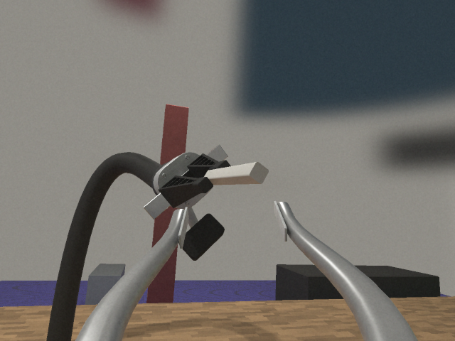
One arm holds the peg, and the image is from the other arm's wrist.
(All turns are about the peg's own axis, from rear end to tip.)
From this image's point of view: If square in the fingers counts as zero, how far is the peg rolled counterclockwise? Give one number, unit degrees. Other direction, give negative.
+18

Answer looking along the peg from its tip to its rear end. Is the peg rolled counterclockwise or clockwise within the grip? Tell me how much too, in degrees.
18 degrees counterclockwise

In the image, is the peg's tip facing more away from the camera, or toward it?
toward

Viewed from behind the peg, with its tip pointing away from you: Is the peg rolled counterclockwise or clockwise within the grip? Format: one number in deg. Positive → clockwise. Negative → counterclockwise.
+18
